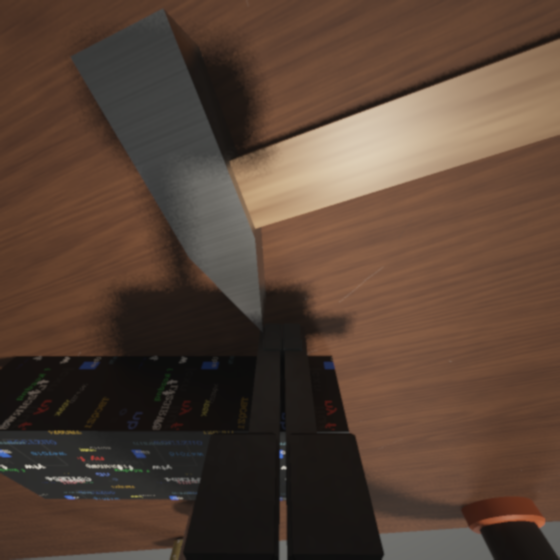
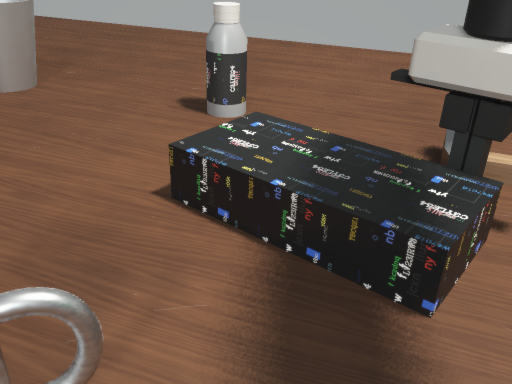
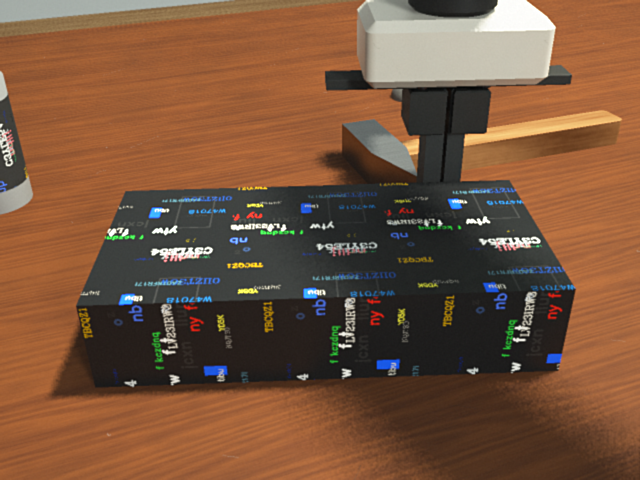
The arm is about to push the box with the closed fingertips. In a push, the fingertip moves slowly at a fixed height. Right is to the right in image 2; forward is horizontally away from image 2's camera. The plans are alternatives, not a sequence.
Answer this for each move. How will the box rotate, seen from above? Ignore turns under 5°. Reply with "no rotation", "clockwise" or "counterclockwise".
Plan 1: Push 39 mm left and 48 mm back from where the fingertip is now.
clockwise
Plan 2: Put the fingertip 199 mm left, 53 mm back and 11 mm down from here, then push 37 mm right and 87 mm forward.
clockwise
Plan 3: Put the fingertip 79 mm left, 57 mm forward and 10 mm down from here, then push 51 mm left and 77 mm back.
counterclockwise
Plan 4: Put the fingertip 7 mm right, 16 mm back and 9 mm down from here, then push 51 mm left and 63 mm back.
clockwise
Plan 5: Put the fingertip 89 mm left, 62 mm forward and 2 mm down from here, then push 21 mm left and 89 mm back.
no rotation
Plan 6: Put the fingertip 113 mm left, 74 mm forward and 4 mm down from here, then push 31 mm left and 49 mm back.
counterclockwise
